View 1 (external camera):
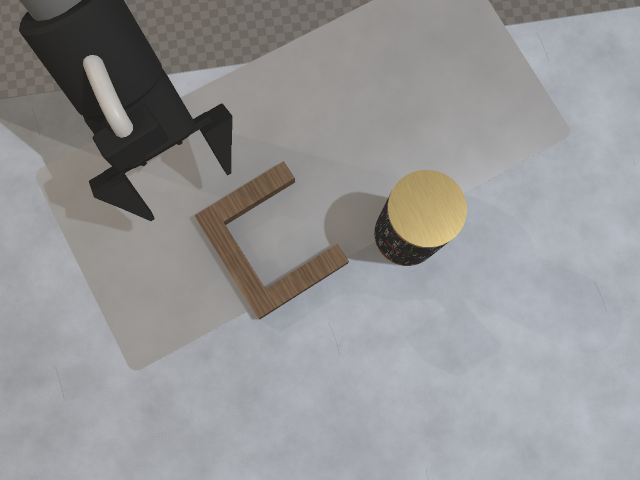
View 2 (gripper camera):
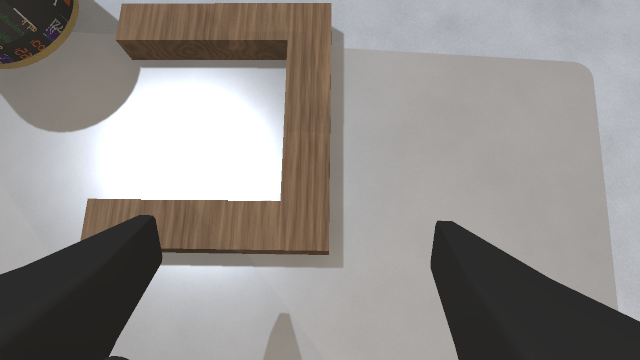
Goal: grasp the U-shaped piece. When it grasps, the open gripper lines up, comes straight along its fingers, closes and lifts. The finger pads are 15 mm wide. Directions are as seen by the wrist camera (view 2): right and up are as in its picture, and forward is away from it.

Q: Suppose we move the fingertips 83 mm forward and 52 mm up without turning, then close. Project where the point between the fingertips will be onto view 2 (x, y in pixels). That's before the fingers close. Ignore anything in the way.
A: [304, 105]

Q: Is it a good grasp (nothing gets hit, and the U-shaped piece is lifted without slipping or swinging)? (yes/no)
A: yes

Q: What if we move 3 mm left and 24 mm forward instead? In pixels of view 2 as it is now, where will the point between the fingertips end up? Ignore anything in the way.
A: [290, 230]

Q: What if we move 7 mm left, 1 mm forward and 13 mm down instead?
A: [270, 288]

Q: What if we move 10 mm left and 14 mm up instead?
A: [258, 189]

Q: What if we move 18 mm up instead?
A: [294, 173]

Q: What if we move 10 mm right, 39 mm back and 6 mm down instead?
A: [337, 307]

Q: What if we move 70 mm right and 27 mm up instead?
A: [550, 143]

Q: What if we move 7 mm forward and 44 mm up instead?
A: [296, 85]
